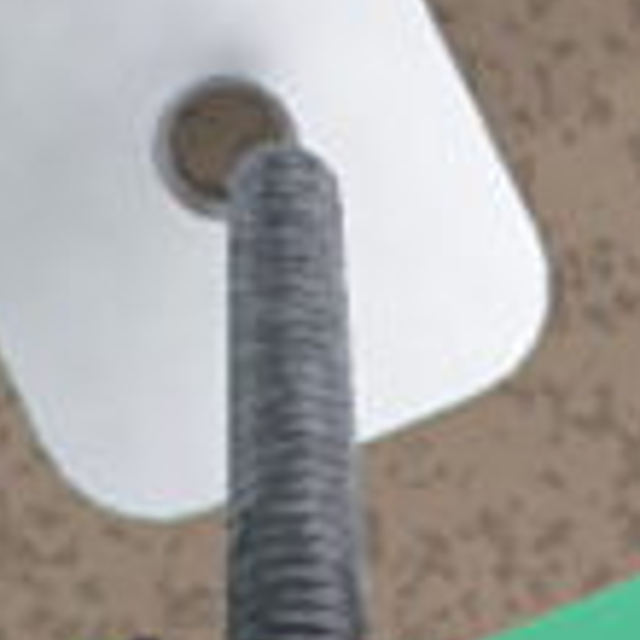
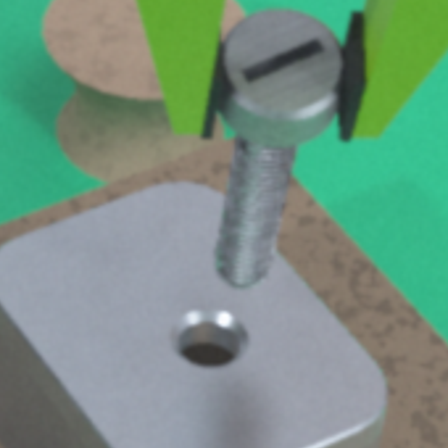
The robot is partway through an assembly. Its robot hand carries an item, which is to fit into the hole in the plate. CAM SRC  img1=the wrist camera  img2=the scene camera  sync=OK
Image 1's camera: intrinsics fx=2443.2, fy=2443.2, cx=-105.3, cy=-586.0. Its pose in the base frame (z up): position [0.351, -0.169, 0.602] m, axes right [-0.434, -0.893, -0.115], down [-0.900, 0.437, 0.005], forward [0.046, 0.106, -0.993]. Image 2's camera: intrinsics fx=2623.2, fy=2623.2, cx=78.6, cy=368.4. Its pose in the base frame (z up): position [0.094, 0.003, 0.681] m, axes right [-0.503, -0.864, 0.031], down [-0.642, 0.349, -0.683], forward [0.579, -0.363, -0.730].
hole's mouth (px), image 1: (226, 149)
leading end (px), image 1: (284, 189)
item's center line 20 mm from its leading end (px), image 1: (290, 393)
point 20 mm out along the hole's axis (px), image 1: (232, 239)
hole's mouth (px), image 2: (209, 338)
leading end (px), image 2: (241, 264)
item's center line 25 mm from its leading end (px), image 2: (259, 178)
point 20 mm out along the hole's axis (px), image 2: (219, 235)
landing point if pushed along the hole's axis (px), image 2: (234, 331)
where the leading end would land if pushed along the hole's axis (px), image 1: (277, 133)

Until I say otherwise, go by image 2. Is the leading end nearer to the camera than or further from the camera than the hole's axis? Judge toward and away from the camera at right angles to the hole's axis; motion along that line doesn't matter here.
further

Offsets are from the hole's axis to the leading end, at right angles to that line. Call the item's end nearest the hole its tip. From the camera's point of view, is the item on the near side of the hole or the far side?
The far side.

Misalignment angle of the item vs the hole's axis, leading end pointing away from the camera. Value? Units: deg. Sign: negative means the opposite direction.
19

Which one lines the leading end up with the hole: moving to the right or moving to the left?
left

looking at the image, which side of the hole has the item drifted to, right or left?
right

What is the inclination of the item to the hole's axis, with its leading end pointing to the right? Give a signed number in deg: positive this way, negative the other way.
-2
